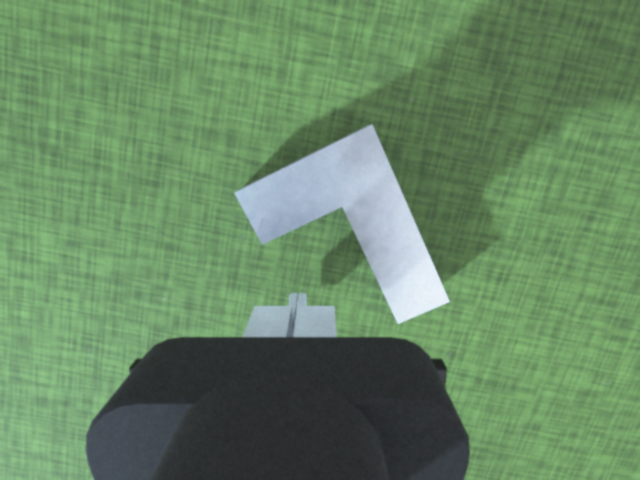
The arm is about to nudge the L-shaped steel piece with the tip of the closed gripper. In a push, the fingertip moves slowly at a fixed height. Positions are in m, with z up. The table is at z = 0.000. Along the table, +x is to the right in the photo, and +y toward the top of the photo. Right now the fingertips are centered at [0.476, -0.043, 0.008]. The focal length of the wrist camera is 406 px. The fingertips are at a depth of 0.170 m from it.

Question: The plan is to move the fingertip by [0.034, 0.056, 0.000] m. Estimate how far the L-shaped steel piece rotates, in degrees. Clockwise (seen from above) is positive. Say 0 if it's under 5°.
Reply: -28

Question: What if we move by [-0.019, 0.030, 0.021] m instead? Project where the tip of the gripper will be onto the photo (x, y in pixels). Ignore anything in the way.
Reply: [240, 249]

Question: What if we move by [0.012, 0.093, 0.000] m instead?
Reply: [327, 65]

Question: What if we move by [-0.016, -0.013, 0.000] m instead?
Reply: [260, 333]

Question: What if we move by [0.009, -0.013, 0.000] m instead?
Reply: [319, 335]
